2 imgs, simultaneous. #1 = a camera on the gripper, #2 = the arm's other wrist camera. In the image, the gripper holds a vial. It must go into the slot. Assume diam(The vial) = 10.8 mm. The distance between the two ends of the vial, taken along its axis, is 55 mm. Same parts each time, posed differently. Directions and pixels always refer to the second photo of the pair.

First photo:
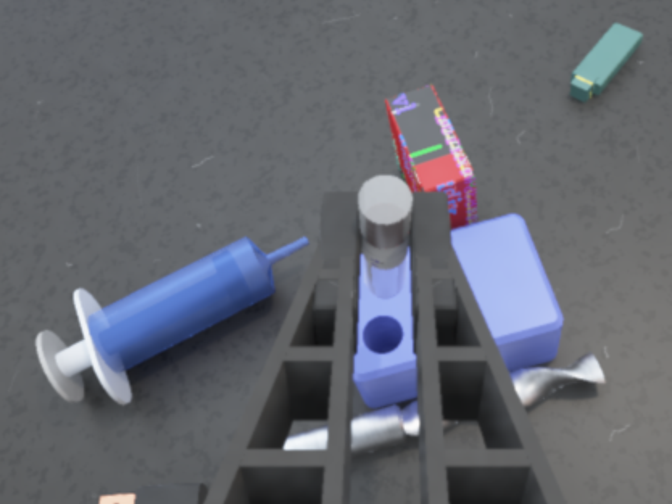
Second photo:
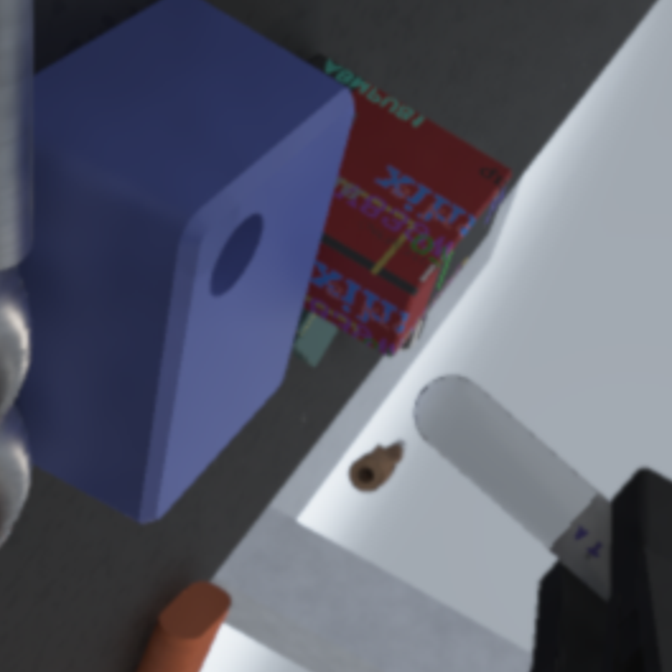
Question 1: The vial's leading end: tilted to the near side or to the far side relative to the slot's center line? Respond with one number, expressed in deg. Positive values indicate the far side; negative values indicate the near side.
3
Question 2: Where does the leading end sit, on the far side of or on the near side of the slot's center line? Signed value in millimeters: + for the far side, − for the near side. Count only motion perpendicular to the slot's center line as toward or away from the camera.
4
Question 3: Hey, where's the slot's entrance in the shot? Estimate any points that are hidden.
[237, 255]

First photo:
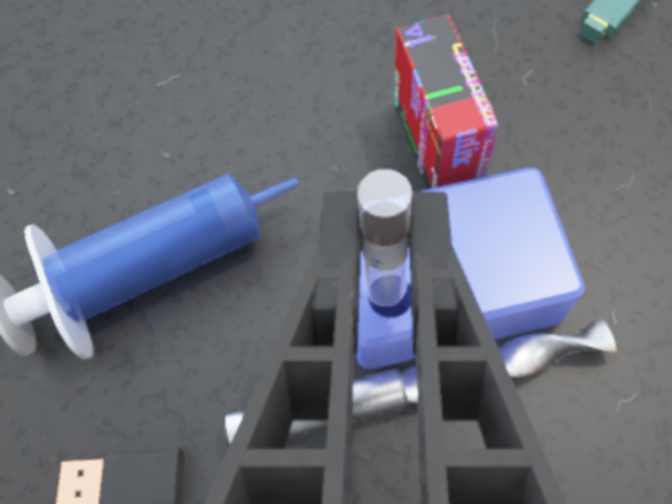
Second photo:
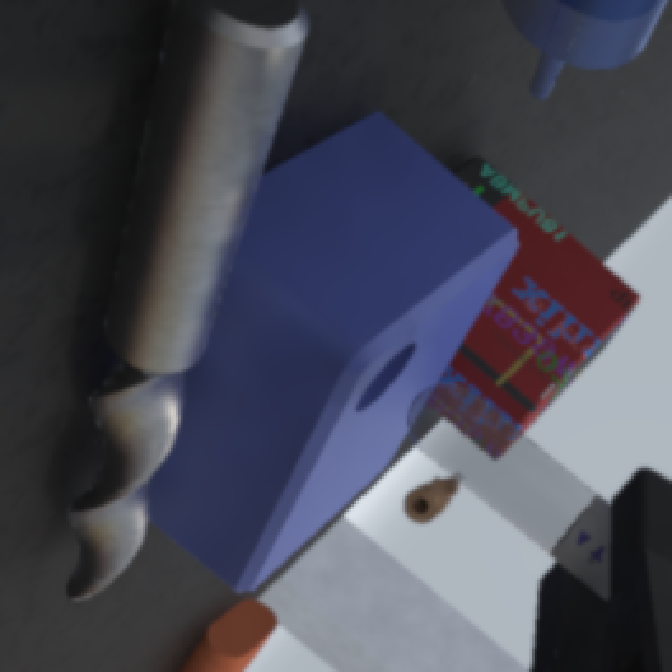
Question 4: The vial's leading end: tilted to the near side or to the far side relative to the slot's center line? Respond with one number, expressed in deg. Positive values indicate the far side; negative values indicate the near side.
-2
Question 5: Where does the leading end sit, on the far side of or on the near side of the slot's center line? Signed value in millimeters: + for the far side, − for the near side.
-1
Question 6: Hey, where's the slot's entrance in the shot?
[386, 377]

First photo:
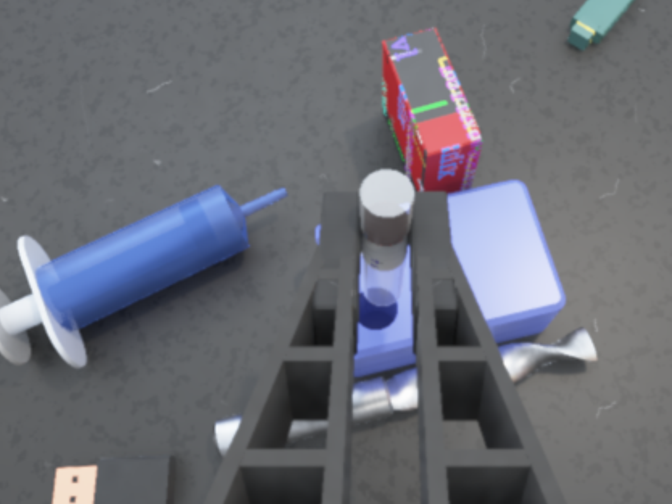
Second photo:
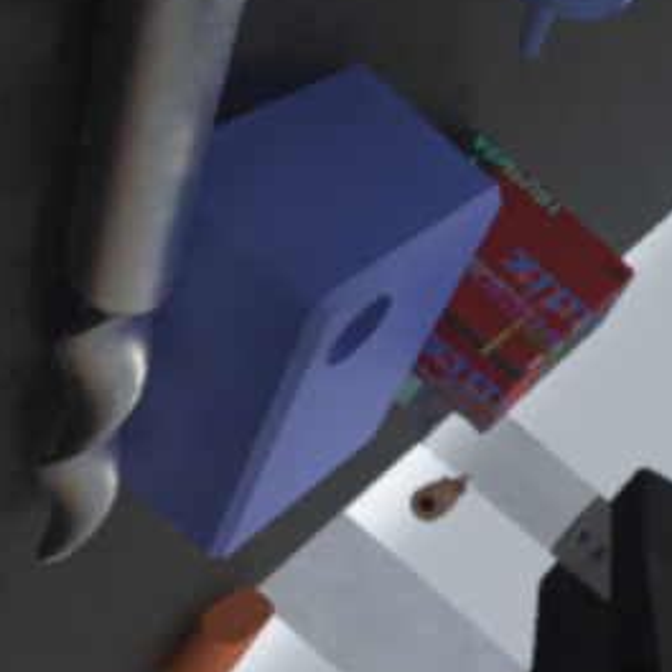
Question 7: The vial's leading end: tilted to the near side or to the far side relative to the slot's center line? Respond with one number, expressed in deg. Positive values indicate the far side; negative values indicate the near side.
-4
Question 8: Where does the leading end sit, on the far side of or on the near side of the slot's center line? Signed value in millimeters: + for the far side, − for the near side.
2
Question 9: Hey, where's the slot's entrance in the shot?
[359, 331]

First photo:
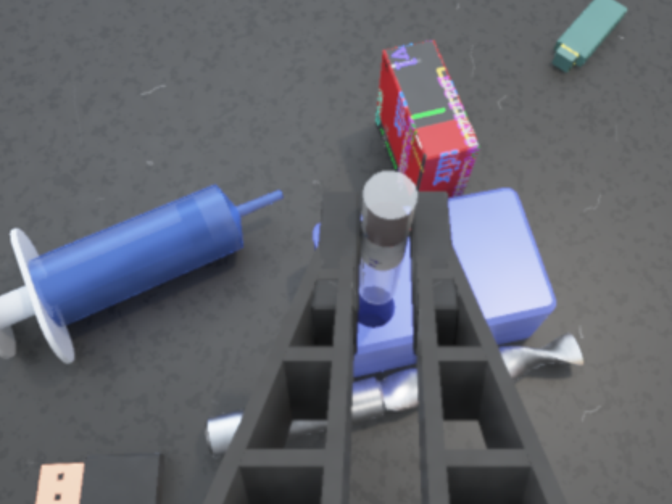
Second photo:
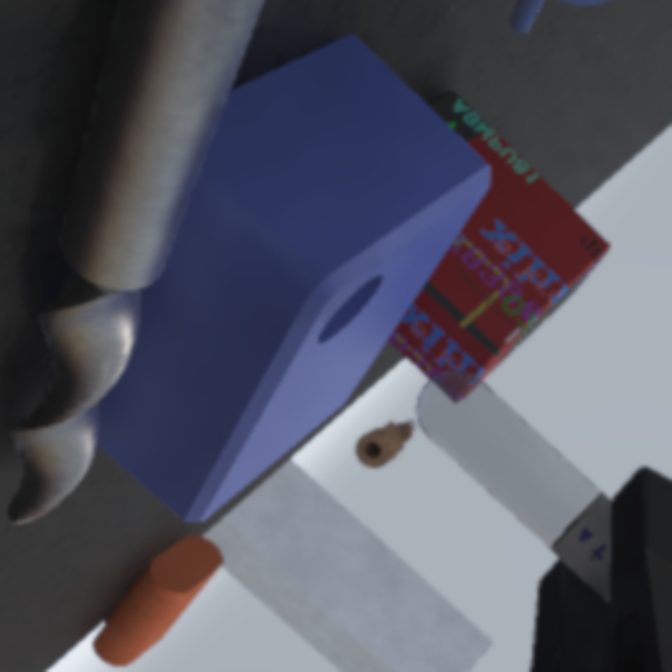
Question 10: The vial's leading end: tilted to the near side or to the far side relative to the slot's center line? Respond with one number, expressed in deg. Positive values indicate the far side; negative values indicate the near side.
0
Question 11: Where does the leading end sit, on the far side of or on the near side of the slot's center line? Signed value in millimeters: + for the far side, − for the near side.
0
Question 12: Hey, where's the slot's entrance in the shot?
[350, 309]

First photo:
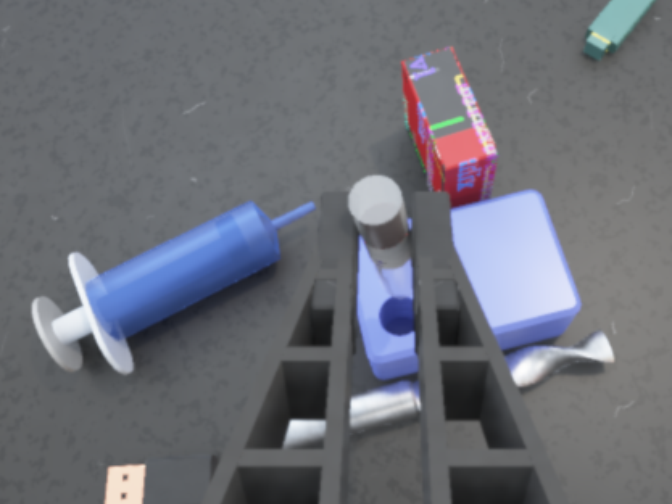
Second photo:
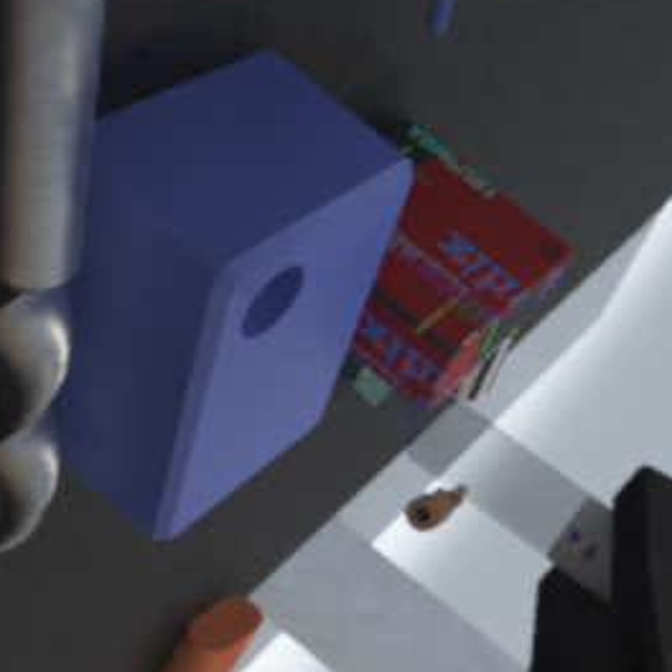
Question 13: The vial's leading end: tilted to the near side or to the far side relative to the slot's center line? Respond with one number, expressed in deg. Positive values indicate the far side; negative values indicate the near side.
2
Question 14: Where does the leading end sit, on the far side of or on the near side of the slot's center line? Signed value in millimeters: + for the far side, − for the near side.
3
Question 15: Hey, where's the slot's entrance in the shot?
[273, 302]

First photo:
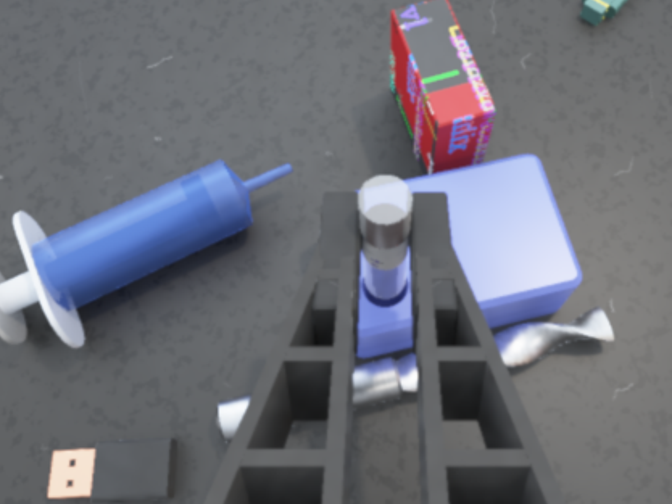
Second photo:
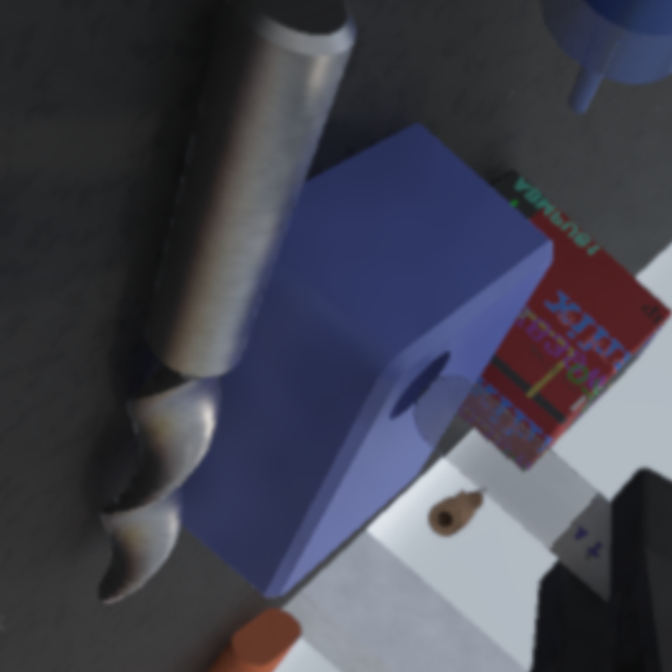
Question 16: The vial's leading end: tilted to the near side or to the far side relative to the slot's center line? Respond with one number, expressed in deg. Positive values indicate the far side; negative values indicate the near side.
0
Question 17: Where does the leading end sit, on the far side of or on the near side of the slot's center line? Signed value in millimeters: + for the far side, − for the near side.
0
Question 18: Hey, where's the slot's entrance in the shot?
[420, 385]
